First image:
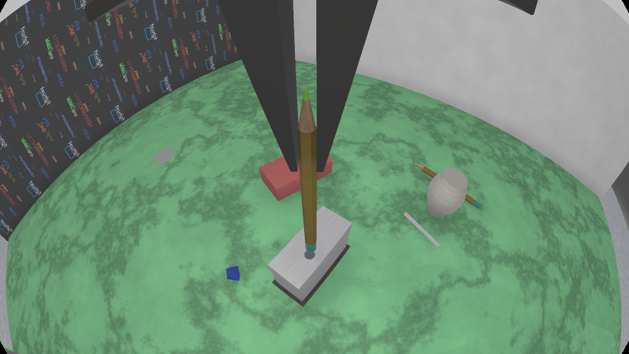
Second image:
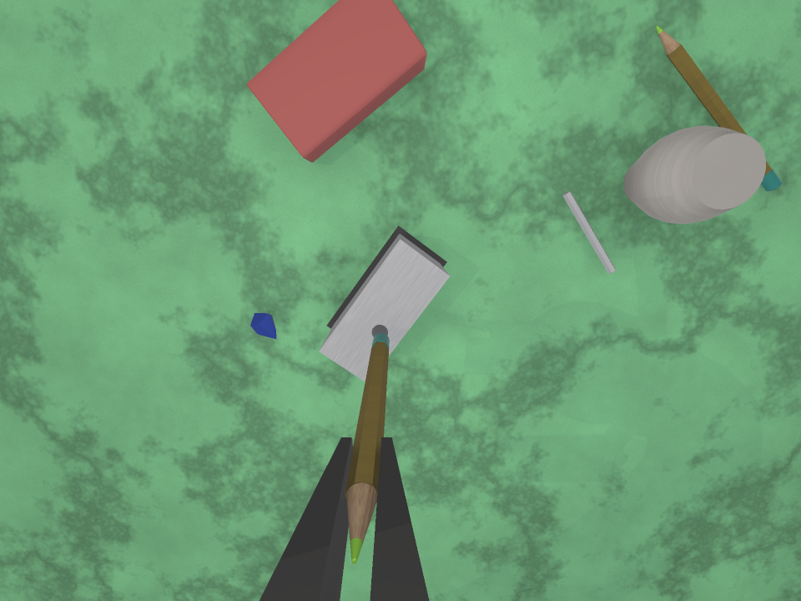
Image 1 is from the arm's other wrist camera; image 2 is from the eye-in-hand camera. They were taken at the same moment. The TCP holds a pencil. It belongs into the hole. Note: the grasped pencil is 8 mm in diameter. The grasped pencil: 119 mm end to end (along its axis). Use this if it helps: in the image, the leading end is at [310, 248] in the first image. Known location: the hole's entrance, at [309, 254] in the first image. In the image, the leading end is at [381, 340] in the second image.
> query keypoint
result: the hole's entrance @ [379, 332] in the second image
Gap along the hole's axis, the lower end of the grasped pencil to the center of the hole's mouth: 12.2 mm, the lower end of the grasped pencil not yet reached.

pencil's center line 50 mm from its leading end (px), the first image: [309, 209]
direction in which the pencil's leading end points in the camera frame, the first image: [0.00, 0.69, 0.73]
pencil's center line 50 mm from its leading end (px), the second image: [375, 387]
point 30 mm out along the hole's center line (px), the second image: [376, 353]
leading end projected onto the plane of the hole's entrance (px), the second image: [382, 332]
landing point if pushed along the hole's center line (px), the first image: [311, 254]
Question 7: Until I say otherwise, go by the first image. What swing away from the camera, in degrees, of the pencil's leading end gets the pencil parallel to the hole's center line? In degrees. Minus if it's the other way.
0
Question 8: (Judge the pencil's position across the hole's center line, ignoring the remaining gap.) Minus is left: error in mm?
1.2 mm
